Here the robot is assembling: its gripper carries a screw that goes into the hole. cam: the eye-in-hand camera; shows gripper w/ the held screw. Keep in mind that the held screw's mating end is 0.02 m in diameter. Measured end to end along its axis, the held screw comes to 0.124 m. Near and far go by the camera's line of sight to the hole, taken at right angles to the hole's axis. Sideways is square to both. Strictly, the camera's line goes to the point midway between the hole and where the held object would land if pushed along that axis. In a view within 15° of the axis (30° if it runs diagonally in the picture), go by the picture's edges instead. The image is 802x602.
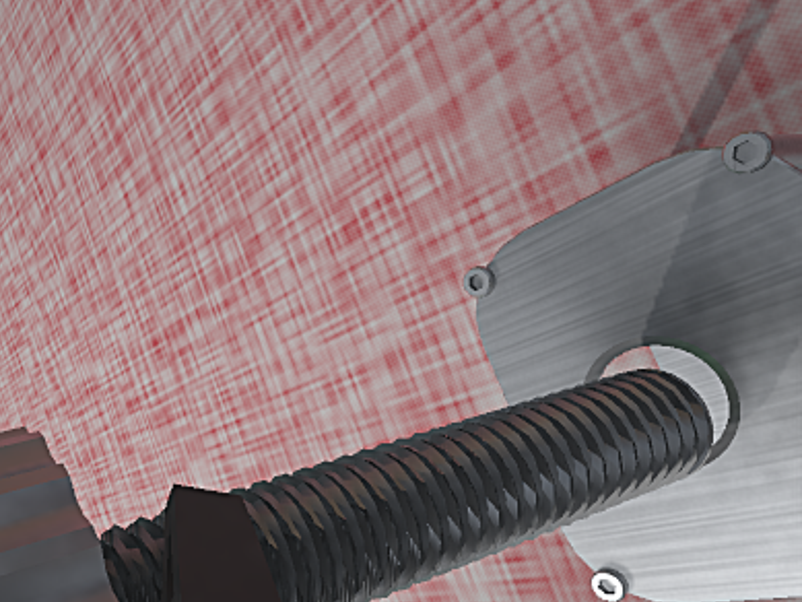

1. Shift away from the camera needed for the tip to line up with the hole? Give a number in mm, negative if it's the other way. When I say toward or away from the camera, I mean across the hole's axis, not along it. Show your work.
Tip at [655, 423], hole at [655, 405]
Gap along the axis ≈ 6.2 mm
Pushed straight in, it lands at [669, 415]
Its miss has a component of 5.5 px nearer to the camera
Scale that way ≈ 5.92 px/mm
Offset = 5.5 / 5.92 = 0.9 mm
So: 0.9

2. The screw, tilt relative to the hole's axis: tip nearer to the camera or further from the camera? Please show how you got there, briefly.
If it were straight, the screw would be seen about 24° from end-on
It's seen about 37° from end-on
Its rear end leans 37 - 24 = 13° further from the camera, so its tip points nearer to the camera
So: Nearer
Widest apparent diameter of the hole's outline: 136 px
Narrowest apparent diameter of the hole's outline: 115 px
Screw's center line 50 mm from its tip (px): [428, 502]
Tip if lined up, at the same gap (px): [641, 413]
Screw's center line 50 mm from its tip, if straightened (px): [504, 512]
